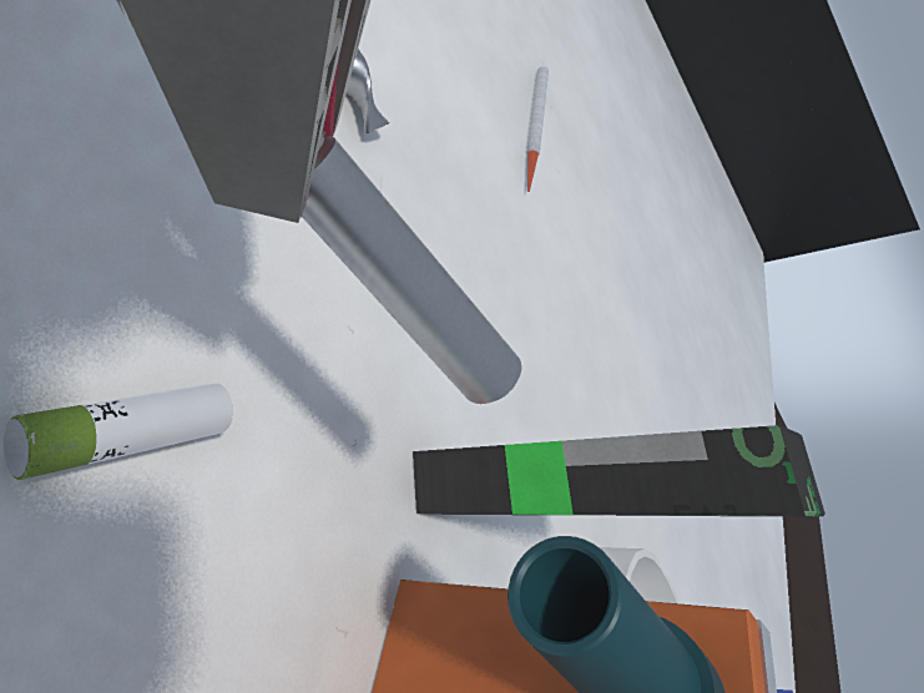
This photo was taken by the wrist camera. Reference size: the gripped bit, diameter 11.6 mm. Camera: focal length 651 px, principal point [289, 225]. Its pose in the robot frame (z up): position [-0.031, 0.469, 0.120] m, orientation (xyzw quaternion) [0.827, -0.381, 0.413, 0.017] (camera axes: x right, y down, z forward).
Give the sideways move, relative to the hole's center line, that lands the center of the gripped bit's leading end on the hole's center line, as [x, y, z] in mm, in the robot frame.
[-23.3, 0.0, 1.7]

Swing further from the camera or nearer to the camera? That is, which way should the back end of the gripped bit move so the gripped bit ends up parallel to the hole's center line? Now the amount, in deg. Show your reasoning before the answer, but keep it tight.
If it were straight, the gripped bit would be seen about 49° from end-on
It's seen about 50° from end-on
Its back end leans 50 - 49 = 1° further from the camera, so its leading end points nearer to the camera
So: 1 deg nearer

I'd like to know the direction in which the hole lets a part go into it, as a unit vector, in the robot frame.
[0.00, -1.00, 0.00]

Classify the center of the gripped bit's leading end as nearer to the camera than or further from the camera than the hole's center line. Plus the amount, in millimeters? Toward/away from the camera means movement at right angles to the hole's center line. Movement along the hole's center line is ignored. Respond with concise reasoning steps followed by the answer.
Leading end at [494, 380], hole at [560, 590]
Gap along the axis ≈ 25.3 mm
Pushed straight in, it lands at [562, 464]
Its miss has a component of 95.2 px further from the camera
Scale that way ≈ 5.25 px/mm
Offset = 95.2 / 5.25 = 18.1 mm
So: 18.1 mm further

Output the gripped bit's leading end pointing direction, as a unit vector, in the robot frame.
[0.00, -1.00, 0.04]

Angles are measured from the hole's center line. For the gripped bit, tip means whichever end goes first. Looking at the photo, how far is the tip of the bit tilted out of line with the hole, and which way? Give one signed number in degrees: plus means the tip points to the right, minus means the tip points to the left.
2°

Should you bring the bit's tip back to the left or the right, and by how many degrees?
The left, 2°

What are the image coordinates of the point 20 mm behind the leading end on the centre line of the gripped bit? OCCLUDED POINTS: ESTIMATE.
[429, 305]

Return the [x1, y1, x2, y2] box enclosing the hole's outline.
[517, 546, 607, 640]

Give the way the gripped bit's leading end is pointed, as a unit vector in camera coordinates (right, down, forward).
[0.64, 0.70, 0.32]

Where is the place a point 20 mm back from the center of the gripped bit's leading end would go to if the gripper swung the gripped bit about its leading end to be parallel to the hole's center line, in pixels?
[433, 304]
